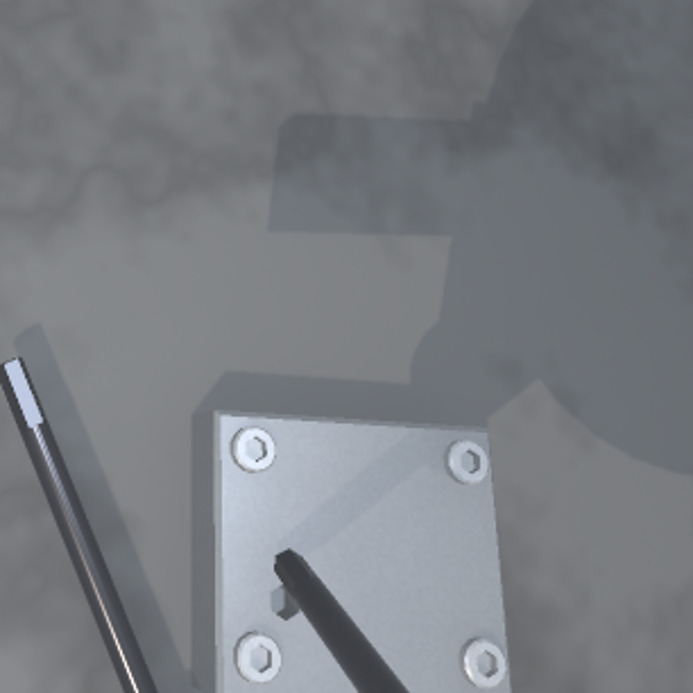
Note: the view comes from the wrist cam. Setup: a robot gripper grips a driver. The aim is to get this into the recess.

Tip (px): (287, 563)
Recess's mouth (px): (285, 601)
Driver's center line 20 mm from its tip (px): (334, 626)
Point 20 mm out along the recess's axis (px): (352, 616)
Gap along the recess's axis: 2.2 mm
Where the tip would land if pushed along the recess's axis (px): (281, 562)
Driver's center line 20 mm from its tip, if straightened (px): (354, 572)
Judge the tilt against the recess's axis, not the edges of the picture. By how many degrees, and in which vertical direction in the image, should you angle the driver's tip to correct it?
20° down
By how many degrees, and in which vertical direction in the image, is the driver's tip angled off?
20° up
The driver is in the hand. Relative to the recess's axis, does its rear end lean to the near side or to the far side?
Near side
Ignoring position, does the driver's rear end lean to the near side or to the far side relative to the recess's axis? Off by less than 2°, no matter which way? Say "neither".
Near side
